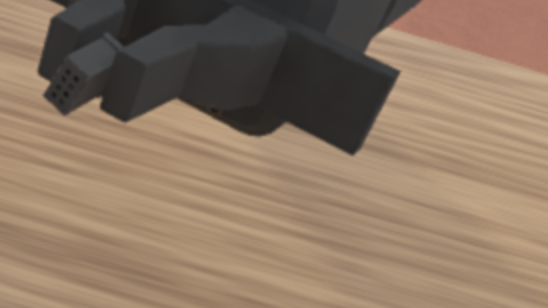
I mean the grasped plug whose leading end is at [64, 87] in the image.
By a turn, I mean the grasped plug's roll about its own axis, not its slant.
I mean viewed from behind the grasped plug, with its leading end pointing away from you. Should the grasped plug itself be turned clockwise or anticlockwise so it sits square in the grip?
Clockwise
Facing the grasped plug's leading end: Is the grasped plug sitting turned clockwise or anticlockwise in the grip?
Clockwise
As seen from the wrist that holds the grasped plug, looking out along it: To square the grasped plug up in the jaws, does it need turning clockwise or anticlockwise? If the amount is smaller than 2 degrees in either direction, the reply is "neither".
Clockwise
